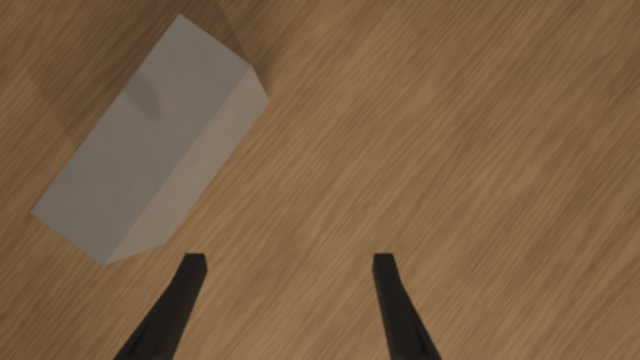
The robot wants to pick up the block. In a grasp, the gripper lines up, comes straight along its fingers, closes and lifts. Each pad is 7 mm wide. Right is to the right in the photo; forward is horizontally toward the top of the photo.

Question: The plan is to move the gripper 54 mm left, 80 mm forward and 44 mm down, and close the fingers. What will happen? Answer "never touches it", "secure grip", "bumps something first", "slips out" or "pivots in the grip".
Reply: never touches it

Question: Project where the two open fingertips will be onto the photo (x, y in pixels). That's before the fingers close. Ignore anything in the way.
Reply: (133, 94) and (257, 95)
